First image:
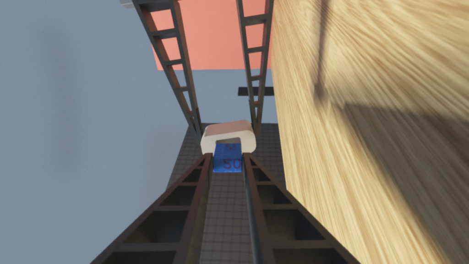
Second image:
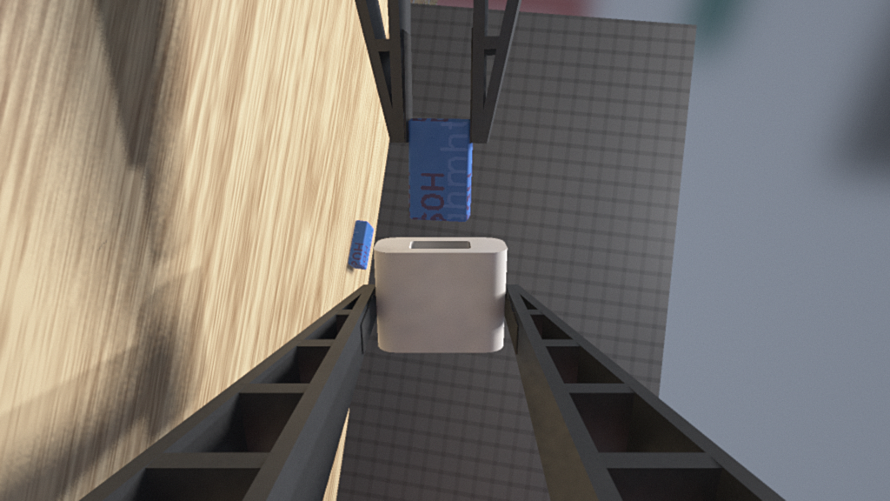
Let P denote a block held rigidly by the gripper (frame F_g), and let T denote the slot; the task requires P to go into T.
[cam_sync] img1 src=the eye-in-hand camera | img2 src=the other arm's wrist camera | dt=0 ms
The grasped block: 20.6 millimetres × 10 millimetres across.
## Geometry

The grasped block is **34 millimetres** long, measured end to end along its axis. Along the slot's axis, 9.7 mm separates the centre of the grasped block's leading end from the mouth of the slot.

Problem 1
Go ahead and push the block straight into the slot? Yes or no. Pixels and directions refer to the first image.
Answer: No. Twist the block 8° anticlockwise, as seen from its rear end. Then guide it straight in.

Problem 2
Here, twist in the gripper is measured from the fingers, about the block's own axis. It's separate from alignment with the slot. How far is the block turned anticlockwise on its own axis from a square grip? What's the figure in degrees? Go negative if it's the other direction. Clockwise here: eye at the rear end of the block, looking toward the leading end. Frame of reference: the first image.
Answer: 0

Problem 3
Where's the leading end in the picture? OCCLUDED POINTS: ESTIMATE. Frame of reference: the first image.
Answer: (228, 148)

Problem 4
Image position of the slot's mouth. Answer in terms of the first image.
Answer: (228, 144)

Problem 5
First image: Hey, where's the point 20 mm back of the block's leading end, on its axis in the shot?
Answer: (228, 158)

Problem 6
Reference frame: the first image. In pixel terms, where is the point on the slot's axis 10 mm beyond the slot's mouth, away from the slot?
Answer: (228, 148)

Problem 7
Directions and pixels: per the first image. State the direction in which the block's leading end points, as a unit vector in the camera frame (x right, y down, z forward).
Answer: [0.00, -0.30, 0.95]

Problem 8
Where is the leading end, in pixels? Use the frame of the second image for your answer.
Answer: (440, 218)

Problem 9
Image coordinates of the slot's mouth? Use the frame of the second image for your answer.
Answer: (440, 244)

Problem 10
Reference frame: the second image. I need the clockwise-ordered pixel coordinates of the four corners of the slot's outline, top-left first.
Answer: (411, 240), (469, 240), (471, 248), (408, 248)

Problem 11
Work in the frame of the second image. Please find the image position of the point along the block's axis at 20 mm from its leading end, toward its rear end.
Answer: (440, 160)

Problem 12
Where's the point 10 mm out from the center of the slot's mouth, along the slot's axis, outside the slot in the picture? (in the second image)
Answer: (440, 217)

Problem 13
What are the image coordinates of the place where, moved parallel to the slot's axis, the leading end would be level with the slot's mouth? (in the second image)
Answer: (440, 244)

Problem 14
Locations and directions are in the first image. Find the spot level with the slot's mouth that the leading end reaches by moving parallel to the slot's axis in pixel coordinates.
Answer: (228, 144)
